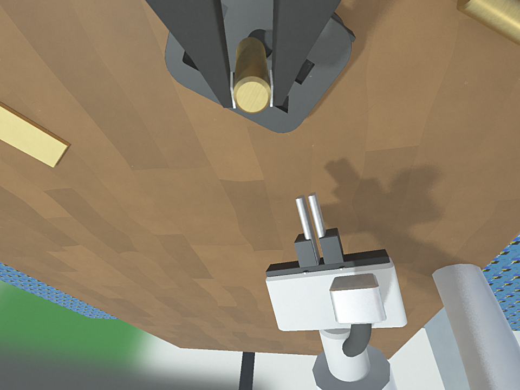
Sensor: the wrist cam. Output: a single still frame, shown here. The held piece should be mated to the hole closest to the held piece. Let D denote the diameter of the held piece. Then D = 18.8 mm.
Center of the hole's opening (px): (259, 45)
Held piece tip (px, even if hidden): (250, 52)
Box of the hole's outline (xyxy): [246, 29, 273, 59]
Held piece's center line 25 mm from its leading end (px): (251, 68)
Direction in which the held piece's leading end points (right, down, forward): [-0.04, -0.75, 0.66]
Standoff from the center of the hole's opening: 0.0188 m
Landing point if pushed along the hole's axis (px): (253, 42)
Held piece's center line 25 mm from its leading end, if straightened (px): (246, 68)
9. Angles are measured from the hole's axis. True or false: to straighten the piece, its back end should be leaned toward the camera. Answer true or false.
false
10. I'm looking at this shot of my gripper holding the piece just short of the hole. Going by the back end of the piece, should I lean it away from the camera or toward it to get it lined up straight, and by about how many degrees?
Away from the camera, 2°
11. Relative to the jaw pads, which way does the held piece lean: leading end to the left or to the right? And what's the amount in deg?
0°
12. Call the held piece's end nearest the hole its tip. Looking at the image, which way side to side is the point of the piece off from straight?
Left
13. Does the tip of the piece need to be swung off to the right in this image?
Yes.
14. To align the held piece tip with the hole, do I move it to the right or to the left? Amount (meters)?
0.0047 m right
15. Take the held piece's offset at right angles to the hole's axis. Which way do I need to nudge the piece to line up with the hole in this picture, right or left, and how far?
Right, 4.7 mm
